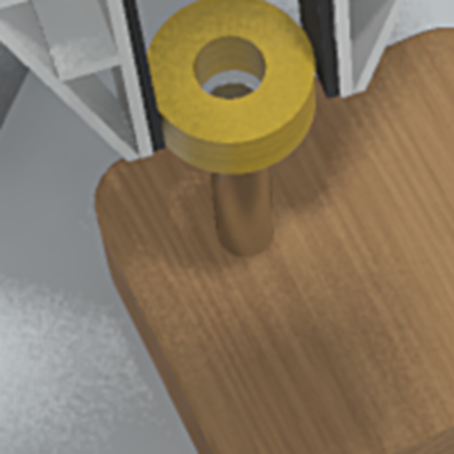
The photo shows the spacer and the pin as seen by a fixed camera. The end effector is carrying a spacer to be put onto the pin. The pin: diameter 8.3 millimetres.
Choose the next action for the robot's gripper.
It's lined up and straight, so slide it straight on.
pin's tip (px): [233, 107]
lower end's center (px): [233, 101]
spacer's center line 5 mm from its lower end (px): [231, 81]
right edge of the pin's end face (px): [261, 104]
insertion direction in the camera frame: [-0.02, 0.35, 0.94]
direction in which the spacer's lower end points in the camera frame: [-0.02, 0.34, 0.94]
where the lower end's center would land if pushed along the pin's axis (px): [233, 107]
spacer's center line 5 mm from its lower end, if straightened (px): [231, 81]
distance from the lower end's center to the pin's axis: 0.1 mm
